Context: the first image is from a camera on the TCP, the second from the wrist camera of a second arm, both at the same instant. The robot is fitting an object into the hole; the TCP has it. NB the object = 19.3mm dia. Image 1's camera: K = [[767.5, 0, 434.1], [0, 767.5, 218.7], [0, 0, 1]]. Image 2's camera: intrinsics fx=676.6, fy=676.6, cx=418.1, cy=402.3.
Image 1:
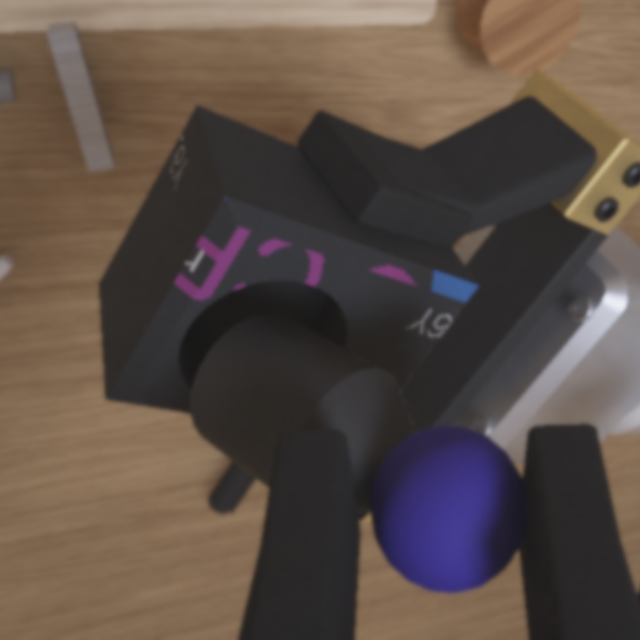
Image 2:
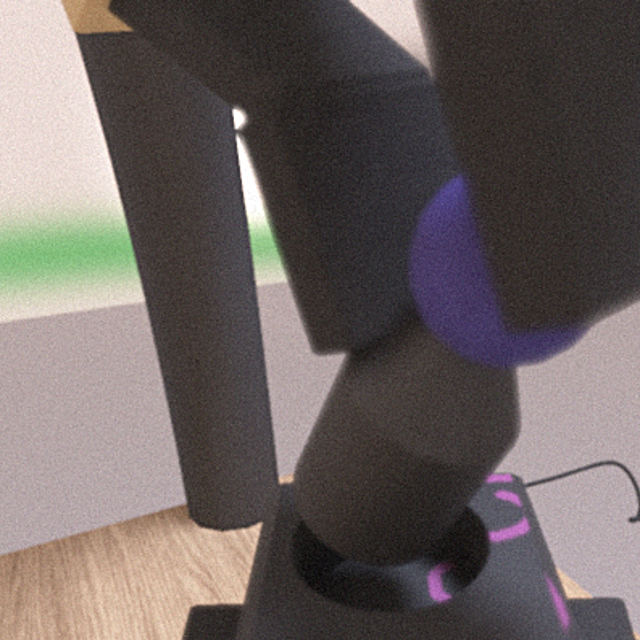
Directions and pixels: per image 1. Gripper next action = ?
Swing the object's back end 29° to the left and 6° further from the camera, pivoting on its leading end. Shift the object 3.3 mm to the right. Then push it straight in.
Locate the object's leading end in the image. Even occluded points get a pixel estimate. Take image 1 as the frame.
[249, 378]
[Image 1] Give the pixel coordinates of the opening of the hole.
[266, 347]
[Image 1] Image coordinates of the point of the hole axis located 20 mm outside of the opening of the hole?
[298, 456]
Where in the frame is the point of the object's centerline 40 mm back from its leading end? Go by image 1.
[483, 528]
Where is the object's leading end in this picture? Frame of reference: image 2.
[370, 496]
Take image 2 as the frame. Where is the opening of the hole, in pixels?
[390, 539]
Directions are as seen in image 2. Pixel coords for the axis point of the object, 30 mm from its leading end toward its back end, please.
[483, 311]
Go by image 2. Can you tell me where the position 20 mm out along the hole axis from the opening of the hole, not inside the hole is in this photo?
[386, 388]
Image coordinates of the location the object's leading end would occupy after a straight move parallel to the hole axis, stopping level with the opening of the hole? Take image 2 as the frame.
[372, 528]
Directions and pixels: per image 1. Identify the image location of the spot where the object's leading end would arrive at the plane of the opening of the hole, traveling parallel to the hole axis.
[243, 355]
